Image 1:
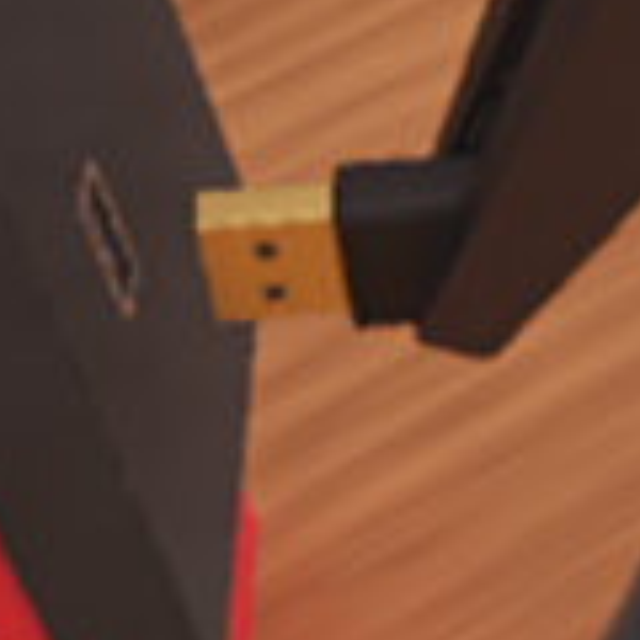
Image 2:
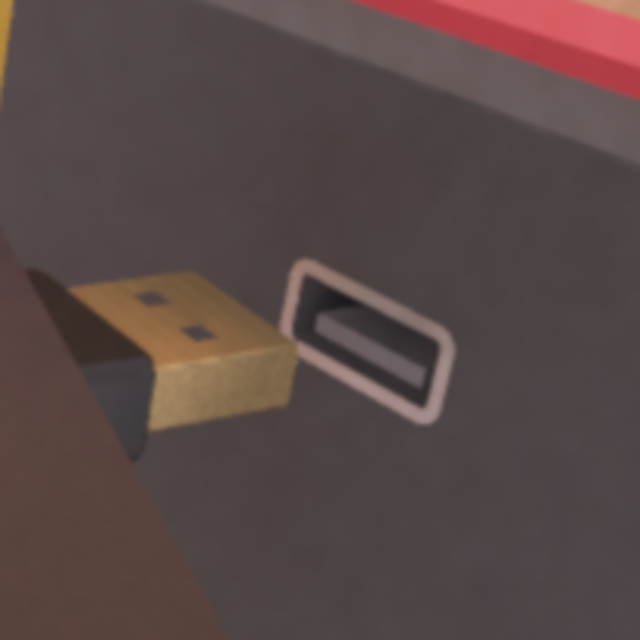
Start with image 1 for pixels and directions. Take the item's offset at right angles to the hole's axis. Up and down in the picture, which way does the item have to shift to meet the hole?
Up

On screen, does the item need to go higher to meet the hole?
Yes

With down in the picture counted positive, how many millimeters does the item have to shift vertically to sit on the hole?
-3 mm

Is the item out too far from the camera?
Yes

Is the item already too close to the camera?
No

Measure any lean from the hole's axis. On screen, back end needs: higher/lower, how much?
Higher, 3°

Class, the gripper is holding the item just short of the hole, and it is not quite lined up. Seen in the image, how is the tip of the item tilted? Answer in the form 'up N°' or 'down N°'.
up 3°

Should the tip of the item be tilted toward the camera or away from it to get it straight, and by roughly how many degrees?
Away from the camera, 6°

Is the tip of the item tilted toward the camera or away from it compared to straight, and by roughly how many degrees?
Toward the camera, 6°

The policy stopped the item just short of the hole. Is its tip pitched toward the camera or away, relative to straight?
Its tip is pitched toward the camera.
